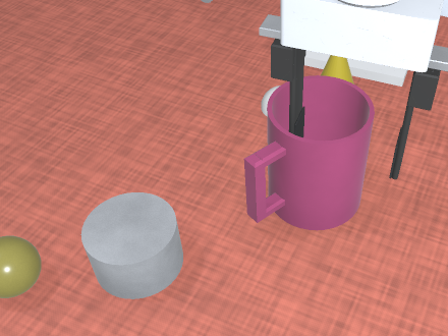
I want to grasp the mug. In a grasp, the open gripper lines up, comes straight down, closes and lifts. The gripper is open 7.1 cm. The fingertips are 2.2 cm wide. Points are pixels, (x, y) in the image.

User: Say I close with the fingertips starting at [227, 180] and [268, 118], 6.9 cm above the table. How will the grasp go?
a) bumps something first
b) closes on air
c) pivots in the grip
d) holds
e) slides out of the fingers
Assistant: a
